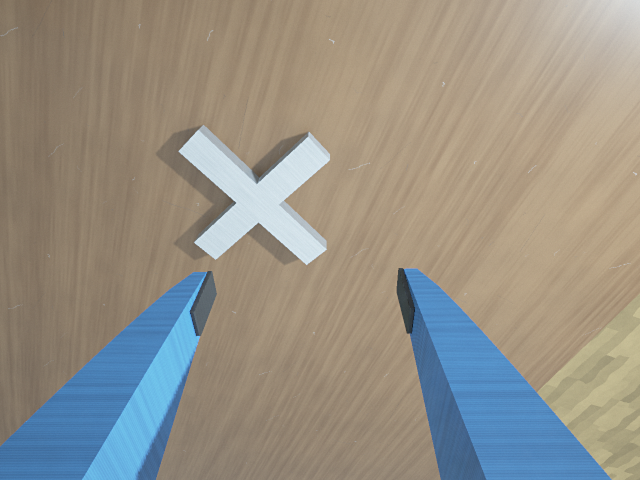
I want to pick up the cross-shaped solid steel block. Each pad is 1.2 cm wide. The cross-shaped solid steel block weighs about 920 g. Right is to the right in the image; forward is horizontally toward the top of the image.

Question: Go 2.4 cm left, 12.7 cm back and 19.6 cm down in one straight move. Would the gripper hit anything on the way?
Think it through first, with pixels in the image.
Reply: Path of the gripper's tip: [305, 280] to [292, 263]
Height above the table: 20.4 cm to 0.8 cm
Nothing is in the way.
Answer: No.
